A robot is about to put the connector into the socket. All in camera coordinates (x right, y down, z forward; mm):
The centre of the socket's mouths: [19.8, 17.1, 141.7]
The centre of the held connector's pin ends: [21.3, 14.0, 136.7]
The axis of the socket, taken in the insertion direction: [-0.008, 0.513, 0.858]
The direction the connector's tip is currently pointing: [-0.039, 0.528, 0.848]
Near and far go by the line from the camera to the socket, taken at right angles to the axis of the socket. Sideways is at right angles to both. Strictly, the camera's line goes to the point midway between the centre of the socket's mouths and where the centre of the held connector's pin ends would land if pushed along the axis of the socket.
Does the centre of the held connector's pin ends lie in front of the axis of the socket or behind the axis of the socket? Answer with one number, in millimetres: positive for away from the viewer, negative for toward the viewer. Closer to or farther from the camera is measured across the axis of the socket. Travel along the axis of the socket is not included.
0.6
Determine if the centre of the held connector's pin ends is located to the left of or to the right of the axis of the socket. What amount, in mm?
1.3 mm right
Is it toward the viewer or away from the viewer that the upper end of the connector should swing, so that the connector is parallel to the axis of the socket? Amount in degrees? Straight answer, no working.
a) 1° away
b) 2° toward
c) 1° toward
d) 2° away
b
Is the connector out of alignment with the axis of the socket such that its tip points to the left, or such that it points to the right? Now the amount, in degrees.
1° left
